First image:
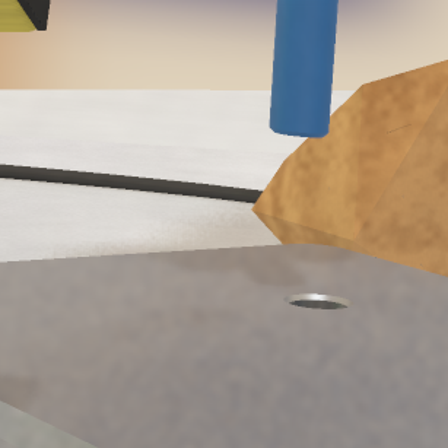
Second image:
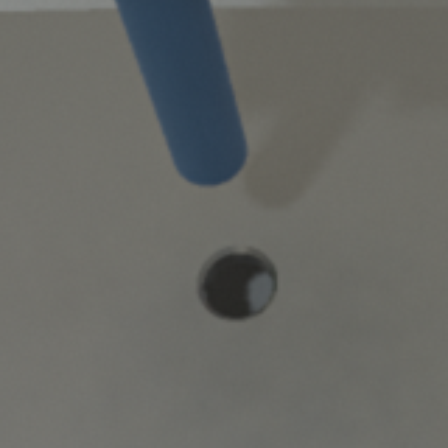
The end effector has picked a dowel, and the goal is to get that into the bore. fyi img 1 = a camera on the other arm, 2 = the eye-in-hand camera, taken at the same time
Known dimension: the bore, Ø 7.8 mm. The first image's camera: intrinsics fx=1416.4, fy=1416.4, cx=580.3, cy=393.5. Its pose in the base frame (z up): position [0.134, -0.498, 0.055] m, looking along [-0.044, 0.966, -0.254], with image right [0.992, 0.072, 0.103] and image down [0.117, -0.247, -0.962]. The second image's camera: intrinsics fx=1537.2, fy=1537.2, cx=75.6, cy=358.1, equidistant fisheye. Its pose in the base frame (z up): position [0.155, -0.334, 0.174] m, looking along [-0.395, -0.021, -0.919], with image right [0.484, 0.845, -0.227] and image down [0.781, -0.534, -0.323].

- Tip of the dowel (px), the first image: [298, 134]
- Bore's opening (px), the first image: [318, 301]
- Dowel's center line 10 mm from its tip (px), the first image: [304, 55]
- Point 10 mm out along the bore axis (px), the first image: [323, 225]
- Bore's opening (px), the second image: [237, 282]
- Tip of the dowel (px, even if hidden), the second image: [210, 154]
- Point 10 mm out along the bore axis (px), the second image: [224, 247]
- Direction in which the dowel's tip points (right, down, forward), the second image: [0.21, 0.32, 0.92]
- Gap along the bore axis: 21.0 mm
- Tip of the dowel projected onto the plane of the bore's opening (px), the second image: [238, 237]
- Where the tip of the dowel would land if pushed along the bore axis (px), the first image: [290, 293]
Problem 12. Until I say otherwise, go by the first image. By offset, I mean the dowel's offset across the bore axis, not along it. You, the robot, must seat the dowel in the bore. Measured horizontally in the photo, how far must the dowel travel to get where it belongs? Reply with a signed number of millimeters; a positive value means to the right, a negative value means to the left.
+3.7 mm
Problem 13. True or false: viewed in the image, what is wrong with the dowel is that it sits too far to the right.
False
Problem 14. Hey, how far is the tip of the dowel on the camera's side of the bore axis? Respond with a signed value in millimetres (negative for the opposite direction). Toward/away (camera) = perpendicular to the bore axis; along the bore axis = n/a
-4.1
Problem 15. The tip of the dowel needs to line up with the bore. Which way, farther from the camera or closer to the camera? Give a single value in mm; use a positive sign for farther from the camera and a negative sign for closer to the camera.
-4.1
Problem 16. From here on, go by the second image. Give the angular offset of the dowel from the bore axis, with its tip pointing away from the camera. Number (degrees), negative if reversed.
1
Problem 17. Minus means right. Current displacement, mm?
-1.8 mm
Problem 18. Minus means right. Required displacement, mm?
1.8 mm
